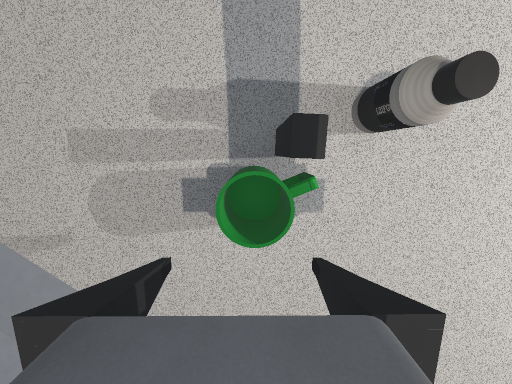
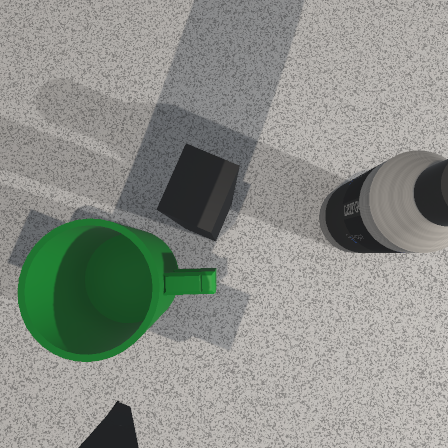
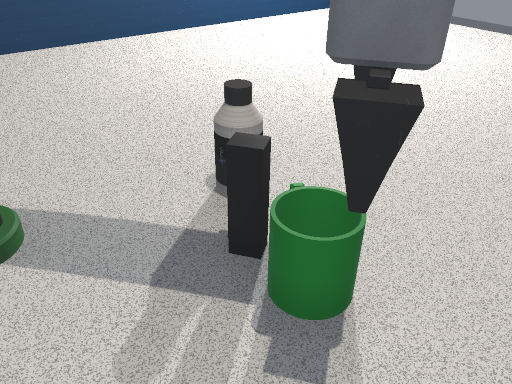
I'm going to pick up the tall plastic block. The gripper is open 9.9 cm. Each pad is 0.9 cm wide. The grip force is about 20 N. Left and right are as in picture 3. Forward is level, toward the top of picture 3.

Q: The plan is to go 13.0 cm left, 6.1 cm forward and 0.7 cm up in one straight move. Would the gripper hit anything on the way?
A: No
